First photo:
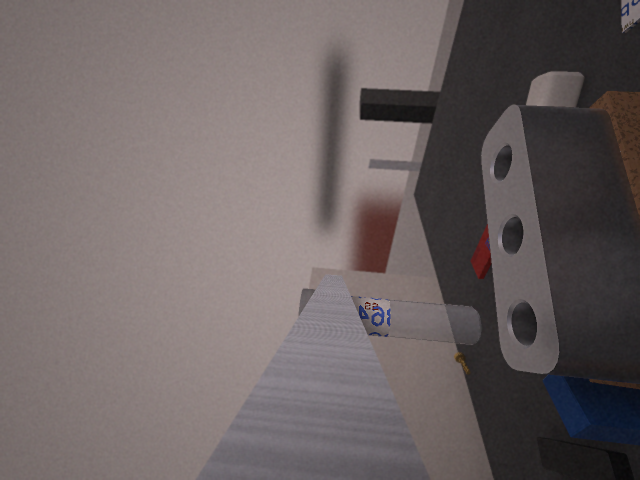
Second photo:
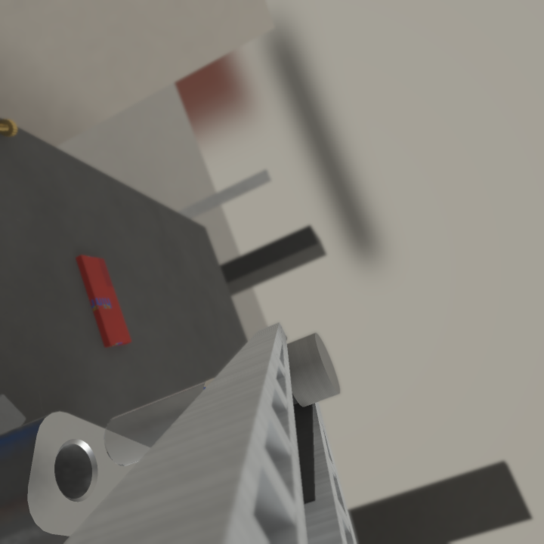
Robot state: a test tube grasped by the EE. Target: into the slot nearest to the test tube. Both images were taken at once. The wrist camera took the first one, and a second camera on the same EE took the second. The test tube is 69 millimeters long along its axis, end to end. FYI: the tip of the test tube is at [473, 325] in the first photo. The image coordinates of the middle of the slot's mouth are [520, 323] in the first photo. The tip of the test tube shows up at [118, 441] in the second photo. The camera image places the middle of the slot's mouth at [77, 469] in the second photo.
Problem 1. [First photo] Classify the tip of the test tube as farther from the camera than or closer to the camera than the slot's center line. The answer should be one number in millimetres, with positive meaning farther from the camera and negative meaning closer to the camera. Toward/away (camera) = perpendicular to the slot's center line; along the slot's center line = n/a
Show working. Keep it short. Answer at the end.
The first photo: leading end at [473, 325], slot at [520, 323]
The second photo: leading end at [118, 441], slot at [77, 469]
Let g be the gap along the axis, d the offset away from the first photo's camera, and s the offset downward in the first photo
s ≈ 2.5 mm
In the first photo it looks 15.9 mm out along the axis: 0.86 g + 0.51 d - 0.01 s = 15.9
In the second photo it looks -3.3 mm across the axis (down is positive): -0.85 d - 0.53 s = -3.3
Solving: g = 17.1 mm, d = 2.3 mm
Answer: 2.3
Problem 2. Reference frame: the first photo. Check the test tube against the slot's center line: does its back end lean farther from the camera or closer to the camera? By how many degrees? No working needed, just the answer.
0 deg
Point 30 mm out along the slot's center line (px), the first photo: [442, 316]
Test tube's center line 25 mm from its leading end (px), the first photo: [409, 319]
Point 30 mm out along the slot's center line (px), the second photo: [159, 438]
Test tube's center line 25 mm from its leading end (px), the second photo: [189, 415]
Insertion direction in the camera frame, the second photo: [-0.90, 0.39, 0.17]
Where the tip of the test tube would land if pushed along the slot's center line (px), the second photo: [73, 459]
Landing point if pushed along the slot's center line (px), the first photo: [517, 329]
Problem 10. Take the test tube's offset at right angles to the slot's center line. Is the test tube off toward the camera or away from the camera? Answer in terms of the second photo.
toward the camera
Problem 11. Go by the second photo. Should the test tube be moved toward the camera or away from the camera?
away from the camera
